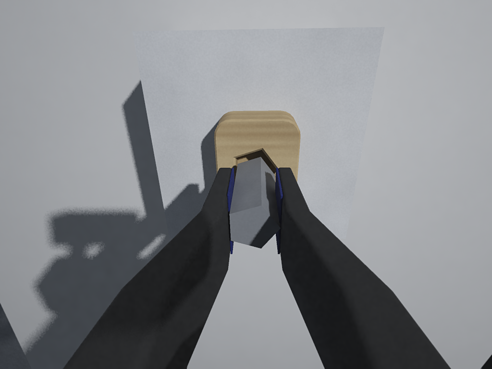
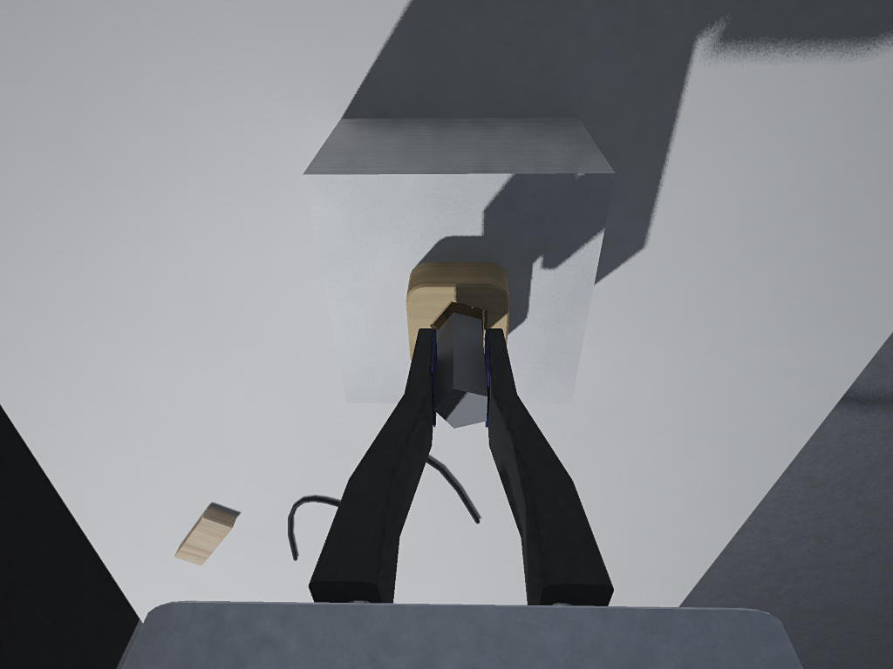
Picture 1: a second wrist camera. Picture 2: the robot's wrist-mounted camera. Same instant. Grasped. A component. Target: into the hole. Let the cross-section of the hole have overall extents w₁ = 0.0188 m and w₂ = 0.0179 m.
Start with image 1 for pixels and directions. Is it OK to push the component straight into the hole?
Yes. It's lined up and straight, so guide it straight in.

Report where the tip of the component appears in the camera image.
[254, 174]

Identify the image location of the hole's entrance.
[254, 171]

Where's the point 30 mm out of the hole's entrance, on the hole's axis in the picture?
[254, 209]

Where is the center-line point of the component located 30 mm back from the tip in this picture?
[253, 215]

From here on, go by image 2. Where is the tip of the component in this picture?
[461, 331]

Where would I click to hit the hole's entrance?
[461, 325]

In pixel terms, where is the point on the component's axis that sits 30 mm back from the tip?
[462, 392]

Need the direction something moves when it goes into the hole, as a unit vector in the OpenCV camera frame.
[0.02, -0.61, 0.79]

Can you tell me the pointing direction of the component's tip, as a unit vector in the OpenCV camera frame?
[0.00, -0.60, 0.80]

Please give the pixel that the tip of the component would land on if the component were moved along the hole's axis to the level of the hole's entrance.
[461, 325]

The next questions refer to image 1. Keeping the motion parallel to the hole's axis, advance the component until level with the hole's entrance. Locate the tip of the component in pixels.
[254, 171]
